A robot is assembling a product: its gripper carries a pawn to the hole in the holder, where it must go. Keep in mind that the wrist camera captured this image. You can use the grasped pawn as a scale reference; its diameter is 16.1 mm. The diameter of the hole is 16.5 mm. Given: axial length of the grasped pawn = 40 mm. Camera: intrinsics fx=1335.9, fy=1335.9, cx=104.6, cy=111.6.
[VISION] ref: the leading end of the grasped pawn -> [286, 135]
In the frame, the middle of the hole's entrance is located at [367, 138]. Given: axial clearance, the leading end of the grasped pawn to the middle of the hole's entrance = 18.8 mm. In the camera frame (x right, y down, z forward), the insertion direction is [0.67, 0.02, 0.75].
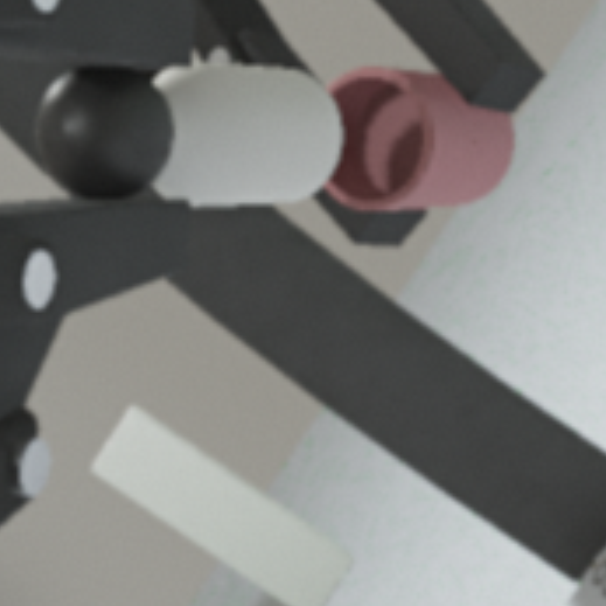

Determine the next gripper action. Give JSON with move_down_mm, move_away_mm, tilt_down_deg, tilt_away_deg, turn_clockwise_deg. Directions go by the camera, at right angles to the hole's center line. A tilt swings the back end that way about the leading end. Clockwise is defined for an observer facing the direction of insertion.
{"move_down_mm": 0.2, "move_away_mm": -0.1, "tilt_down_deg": 0, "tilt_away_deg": 0, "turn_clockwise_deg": 0}
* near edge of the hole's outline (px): [423, 139]
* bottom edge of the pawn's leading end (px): [285, 197]
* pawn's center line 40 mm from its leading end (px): [60, 131]
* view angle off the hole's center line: 30.6°
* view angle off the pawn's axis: 34.0°
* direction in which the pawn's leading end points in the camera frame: [0.67, 0.02, 0.75]
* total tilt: 0.0°
